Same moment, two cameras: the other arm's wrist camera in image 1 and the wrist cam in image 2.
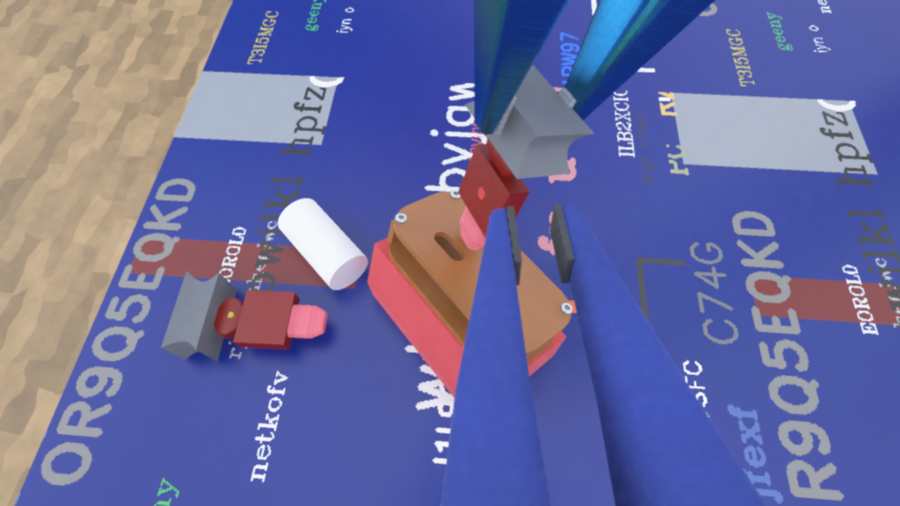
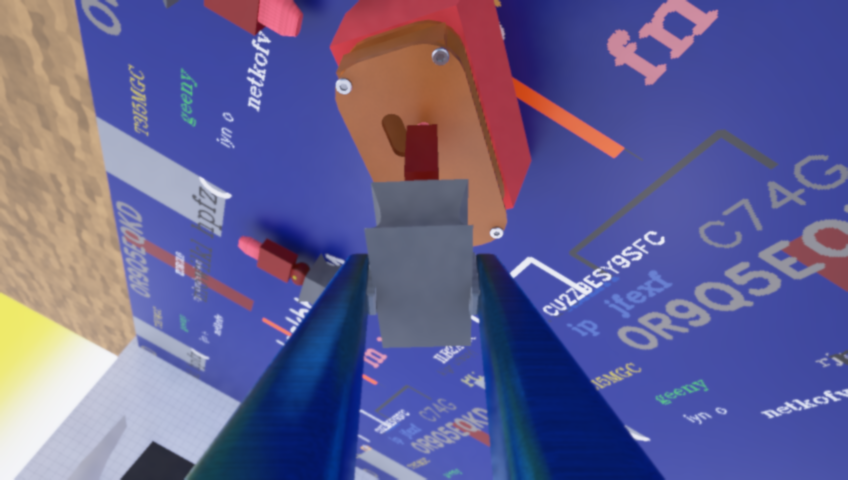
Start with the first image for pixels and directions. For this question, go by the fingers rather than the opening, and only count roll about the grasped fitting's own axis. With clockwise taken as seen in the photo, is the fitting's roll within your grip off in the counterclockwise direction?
Yes

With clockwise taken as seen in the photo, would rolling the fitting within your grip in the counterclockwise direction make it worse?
Yes

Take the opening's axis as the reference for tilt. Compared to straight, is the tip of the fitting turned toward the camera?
Yes

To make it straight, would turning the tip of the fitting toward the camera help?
No

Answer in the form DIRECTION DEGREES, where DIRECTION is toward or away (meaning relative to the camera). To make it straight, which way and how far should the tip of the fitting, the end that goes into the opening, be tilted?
away 3

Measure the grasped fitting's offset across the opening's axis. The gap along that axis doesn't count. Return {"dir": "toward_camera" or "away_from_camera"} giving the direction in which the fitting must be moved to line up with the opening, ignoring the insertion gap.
{"dir": "toward_camera"}

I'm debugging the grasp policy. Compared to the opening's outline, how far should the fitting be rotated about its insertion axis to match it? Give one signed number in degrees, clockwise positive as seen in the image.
-16°

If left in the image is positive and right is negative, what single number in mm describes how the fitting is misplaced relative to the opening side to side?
-6.9 mm

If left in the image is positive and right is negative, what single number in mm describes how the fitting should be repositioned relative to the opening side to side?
+6.9 mm

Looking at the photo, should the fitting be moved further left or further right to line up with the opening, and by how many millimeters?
Further left, 6.9 mm
